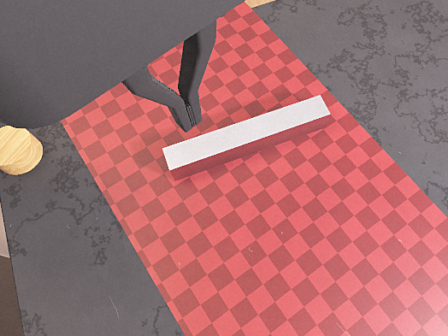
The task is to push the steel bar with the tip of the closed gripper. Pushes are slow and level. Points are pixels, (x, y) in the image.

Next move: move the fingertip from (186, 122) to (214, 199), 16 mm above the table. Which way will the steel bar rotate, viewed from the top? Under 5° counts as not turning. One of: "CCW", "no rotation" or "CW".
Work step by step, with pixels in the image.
In the image, it goes mostly down.
The center of mass is at (248, 137).
The push's line passes left of the center of mass.
Pushing down, left of the center of mass, turns it counterclockwise.
Answer: CCW
